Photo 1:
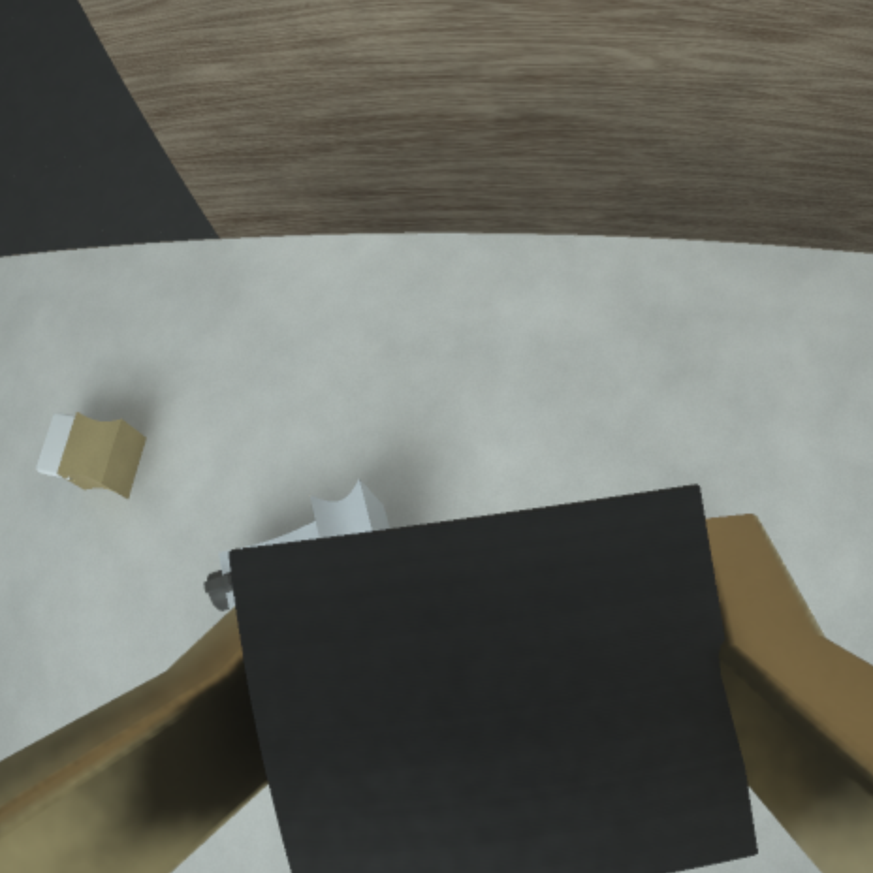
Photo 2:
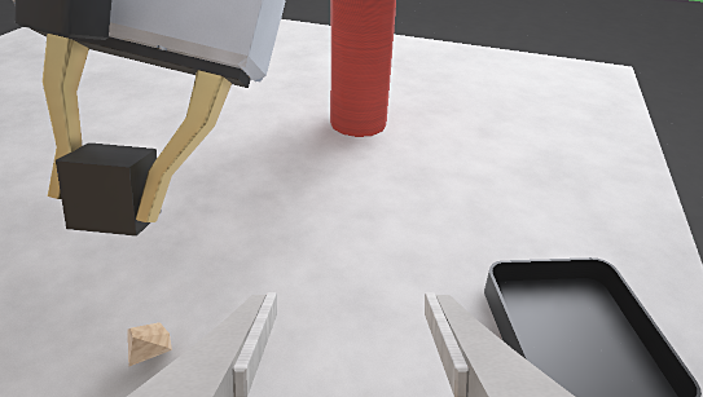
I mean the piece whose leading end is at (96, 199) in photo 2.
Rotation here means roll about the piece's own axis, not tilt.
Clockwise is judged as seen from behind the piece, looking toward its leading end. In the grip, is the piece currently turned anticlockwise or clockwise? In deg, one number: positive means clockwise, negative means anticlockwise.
8
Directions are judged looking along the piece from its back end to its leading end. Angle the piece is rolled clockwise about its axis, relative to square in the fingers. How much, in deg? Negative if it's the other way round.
8
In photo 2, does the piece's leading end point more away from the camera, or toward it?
Toward
